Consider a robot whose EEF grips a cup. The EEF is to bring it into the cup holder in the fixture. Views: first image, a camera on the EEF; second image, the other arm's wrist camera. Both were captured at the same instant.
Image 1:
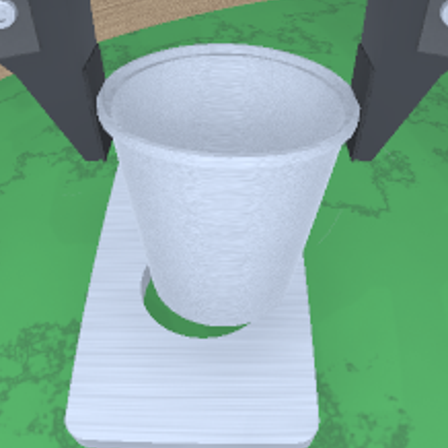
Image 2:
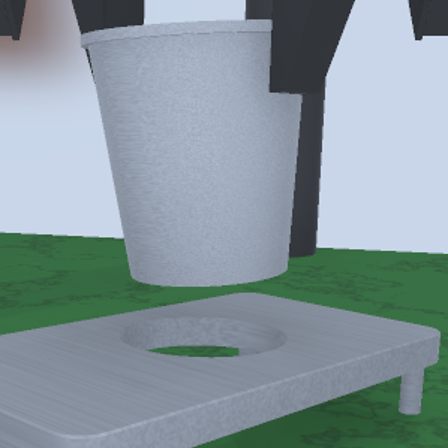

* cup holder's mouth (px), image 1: [205, 282]
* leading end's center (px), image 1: [221, 270]
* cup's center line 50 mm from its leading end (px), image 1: [228, 88]
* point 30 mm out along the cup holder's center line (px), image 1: [200, 204]
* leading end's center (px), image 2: [209, 270]
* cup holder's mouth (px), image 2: [203, 335]
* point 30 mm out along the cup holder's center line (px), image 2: [206, 197]
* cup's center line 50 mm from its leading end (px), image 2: [197, 33]
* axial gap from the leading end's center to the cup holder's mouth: 13 mm
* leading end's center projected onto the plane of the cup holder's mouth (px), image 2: [207, 327]
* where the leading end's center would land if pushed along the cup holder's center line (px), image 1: [222, 300]

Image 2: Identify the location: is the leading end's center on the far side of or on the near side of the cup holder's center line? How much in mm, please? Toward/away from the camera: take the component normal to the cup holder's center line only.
far side, 8 mm

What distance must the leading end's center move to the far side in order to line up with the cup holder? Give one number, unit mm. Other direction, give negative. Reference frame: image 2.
-8

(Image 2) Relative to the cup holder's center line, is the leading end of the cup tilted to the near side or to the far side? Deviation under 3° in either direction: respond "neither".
neither

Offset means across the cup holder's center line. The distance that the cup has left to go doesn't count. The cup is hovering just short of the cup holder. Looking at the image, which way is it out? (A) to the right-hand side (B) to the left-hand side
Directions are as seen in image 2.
A

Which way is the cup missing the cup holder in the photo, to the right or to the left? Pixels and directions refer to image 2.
It's missing it to the right.

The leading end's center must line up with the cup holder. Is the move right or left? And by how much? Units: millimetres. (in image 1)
left, 5 mm

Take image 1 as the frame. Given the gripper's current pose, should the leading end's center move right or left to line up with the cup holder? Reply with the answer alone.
left

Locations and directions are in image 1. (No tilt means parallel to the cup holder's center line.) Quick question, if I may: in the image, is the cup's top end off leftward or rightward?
It is off 2° rightward.
